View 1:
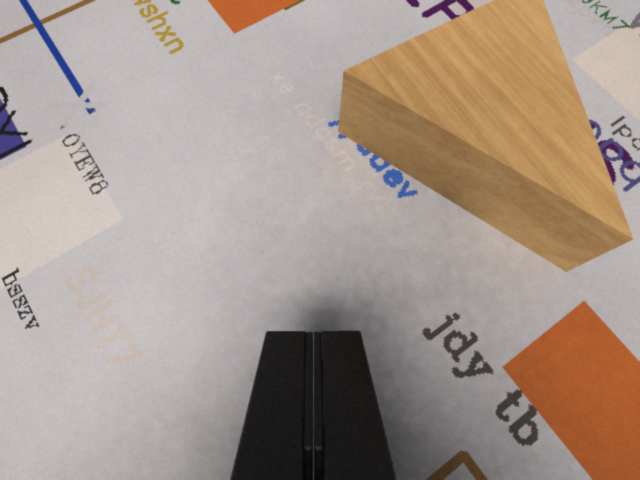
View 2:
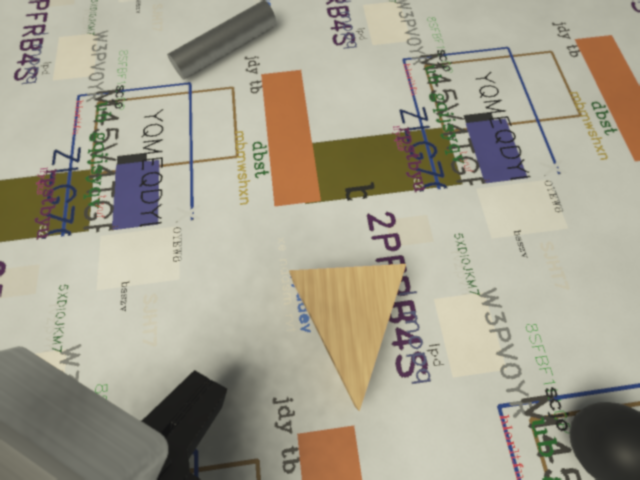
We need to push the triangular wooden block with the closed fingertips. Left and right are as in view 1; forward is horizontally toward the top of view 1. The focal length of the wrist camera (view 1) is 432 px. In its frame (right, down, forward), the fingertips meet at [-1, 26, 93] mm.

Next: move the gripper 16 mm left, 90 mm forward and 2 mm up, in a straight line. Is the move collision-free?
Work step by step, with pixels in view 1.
Path of the gripper's tip: [313, 360] to [258, 29]
Height above the table: 21 mm to 23 mm
Nothing is in the way.
Answer: Yes.
